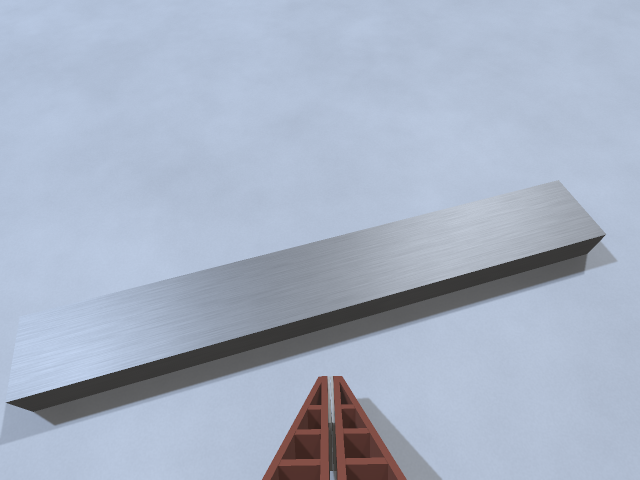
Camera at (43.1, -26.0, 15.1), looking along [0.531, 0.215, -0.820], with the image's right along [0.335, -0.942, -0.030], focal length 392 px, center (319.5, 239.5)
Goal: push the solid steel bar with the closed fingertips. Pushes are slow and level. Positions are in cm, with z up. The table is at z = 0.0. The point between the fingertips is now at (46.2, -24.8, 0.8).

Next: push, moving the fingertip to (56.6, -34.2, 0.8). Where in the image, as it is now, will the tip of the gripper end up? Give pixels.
(610, 235)

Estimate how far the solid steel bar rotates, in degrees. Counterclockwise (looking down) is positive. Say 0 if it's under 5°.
0

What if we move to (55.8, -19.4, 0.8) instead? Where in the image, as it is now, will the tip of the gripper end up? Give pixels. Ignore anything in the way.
(290, 173)
